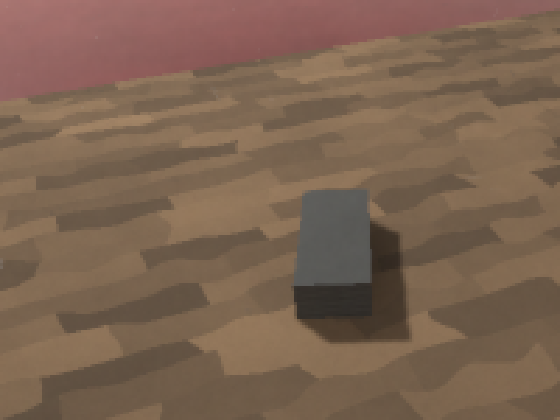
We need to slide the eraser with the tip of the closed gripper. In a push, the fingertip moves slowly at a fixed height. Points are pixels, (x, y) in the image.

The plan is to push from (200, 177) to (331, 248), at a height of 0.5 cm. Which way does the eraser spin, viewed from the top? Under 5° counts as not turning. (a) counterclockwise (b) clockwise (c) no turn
b
